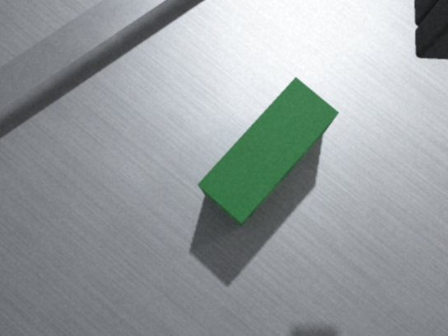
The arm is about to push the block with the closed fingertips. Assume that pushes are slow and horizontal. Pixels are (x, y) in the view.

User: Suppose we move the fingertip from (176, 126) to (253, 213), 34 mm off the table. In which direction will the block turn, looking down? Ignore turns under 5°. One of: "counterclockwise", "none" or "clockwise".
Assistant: counterclockwise
